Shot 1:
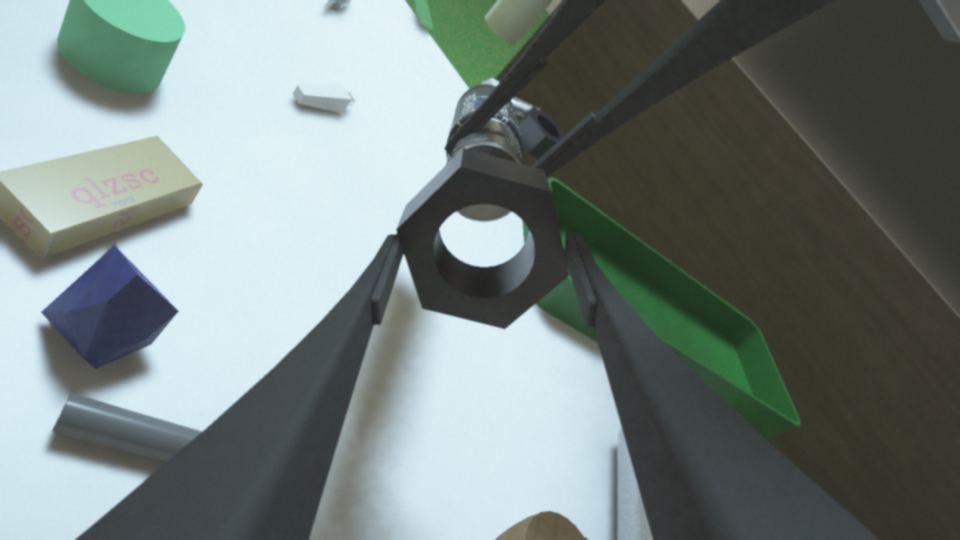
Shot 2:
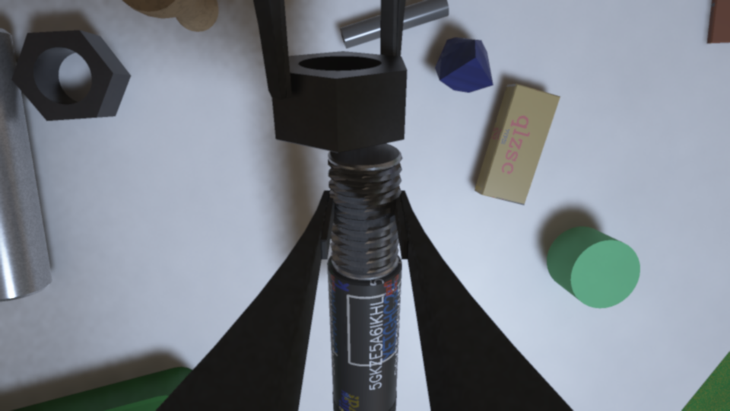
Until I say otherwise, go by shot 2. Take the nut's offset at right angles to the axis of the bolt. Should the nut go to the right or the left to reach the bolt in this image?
The right

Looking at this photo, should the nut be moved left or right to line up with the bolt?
It should be moved right.

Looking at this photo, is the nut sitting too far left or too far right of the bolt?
It's sitting too far left.

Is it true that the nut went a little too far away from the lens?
Yes

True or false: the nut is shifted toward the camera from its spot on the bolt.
False
